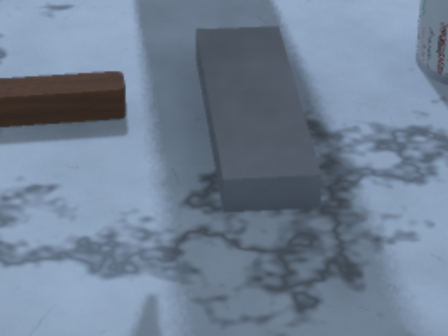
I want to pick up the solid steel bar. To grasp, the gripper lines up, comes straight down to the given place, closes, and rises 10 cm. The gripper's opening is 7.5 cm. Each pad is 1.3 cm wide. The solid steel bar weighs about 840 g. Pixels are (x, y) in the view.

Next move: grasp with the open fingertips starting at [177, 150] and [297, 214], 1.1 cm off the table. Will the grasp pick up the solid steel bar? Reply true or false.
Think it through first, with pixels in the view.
Way in: clear.
The fingers overlap it by 0.6 cm from their tips.
They meet a corner or a slope.
That's too steep for friction to hold.
Answer: false
